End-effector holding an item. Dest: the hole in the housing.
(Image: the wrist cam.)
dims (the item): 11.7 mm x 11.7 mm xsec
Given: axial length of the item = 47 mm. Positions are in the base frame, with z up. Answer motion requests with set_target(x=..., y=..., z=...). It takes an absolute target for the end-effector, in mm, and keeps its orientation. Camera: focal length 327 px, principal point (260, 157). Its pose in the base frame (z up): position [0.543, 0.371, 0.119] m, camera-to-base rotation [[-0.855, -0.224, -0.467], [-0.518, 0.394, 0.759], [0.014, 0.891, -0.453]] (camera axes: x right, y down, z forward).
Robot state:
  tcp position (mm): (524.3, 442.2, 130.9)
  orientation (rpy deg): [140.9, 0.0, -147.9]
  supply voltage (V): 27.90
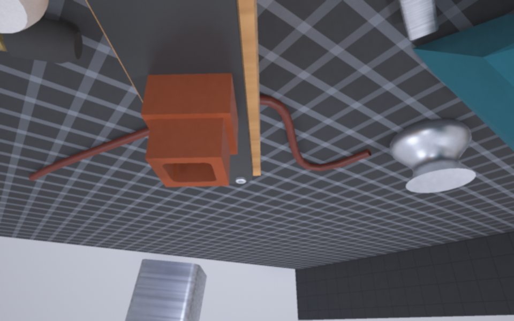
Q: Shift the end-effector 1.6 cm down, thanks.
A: set_target(x=524.3, y=442.2, z=114.9)
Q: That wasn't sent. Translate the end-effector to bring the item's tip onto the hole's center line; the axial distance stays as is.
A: set_target(x=521.4, y=447.1, z=130.9)
